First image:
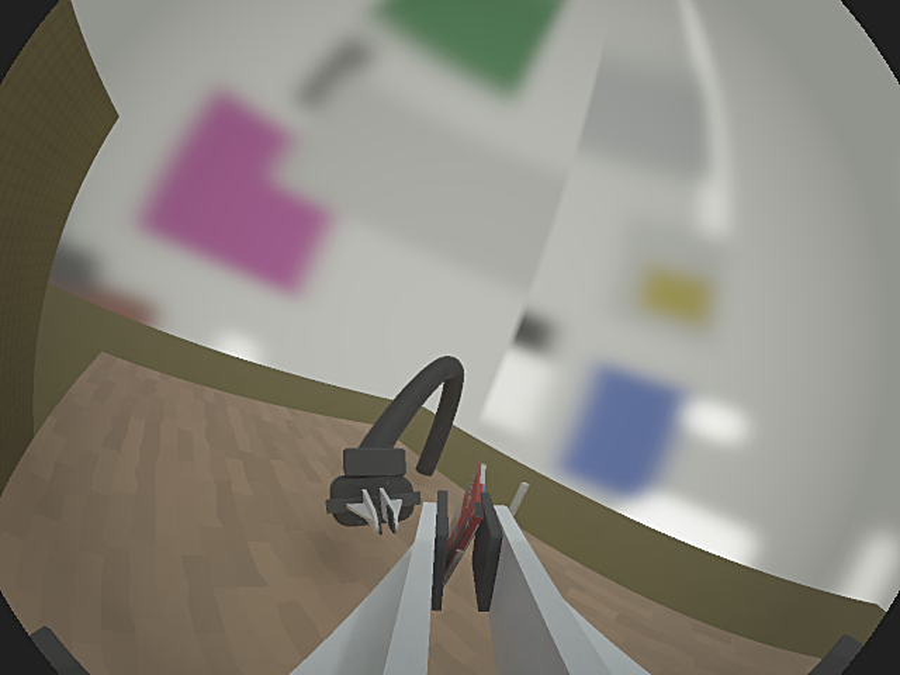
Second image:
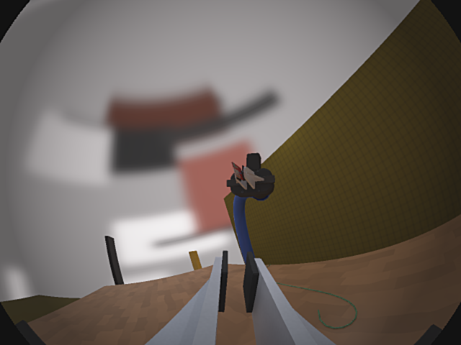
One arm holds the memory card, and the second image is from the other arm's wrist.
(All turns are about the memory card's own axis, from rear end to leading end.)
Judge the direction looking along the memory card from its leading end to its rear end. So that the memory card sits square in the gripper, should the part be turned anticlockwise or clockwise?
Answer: clockwise
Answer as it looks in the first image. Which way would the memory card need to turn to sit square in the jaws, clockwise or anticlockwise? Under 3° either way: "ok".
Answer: anticlockwise
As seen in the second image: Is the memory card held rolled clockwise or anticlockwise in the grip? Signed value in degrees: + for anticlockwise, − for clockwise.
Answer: 17
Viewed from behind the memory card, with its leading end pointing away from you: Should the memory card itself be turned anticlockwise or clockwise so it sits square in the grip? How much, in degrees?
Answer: anticlockwise, 17°
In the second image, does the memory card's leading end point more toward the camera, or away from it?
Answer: toward
